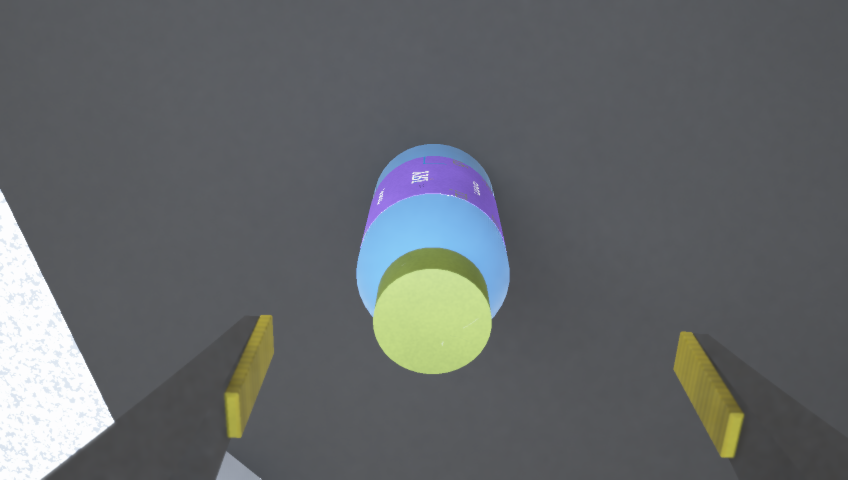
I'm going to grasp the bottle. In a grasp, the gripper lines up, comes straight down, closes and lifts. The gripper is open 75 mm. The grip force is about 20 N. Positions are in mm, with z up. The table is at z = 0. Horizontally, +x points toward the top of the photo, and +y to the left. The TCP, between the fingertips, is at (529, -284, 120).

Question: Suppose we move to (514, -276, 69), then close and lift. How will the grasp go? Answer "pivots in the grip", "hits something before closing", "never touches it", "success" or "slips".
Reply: success

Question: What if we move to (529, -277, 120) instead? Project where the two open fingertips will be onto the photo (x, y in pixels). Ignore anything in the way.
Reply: (233, 333) and (635, 349)

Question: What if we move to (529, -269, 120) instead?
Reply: (193, 333) and (595, 350)

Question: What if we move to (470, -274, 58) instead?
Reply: (297, 406) and (554, 417)

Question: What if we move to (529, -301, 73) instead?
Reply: (379, 238) and (686, 250)

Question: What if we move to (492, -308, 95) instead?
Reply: (406, 419) and (726, 432)

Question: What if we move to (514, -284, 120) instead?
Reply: (279, 404) and (666, 419)
